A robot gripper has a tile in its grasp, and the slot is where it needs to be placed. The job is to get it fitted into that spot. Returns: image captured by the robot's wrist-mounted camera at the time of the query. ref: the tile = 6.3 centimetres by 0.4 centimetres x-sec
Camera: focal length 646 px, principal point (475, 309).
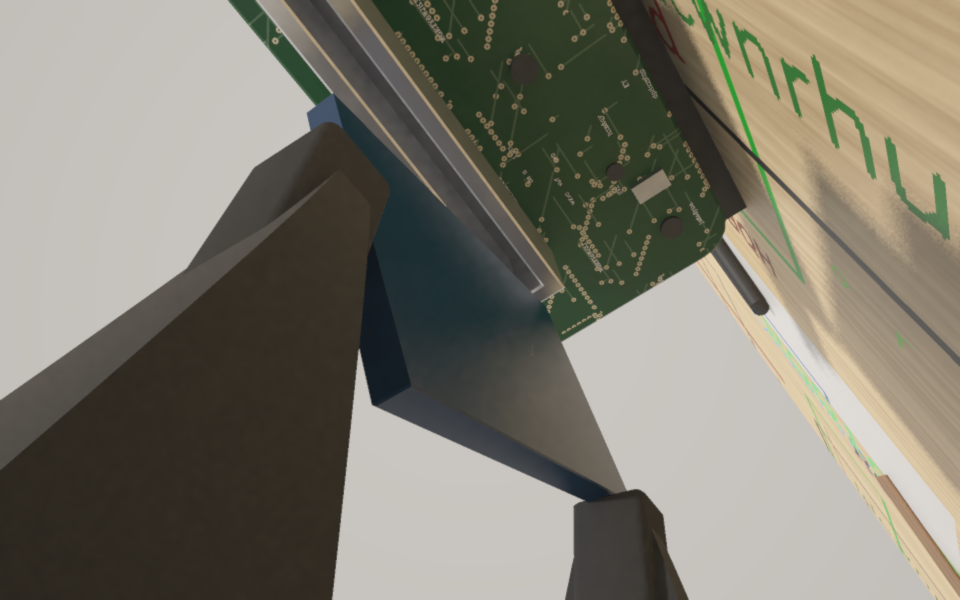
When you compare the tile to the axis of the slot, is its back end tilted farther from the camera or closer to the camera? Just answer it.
Farther

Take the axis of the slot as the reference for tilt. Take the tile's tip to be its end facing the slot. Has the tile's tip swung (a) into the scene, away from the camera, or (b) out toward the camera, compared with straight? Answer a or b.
b

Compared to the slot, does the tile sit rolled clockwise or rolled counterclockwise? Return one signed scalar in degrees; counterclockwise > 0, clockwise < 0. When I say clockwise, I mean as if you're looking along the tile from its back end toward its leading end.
-1

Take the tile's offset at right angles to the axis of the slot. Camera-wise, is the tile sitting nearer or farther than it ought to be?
farther

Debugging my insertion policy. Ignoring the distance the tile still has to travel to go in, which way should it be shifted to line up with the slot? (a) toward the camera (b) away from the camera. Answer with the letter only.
a

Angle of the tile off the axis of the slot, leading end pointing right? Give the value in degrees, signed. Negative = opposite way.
-13

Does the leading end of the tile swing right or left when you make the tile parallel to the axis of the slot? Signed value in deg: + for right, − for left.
13
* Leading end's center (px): (455, 232)
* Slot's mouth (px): (428, 160)
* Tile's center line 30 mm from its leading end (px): (516, 399)
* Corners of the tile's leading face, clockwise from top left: (306, 111), (332, 92), (545, 306), (527, 316)
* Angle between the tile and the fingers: 25°
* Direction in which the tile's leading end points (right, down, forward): [-0.28, -0.78, 0.56]
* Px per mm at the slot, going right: 6.0
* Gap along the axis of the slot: 14 mm
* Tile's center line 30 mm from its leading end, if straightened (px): (463, 340)
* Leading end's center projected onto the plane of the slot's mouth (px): (452, 198)
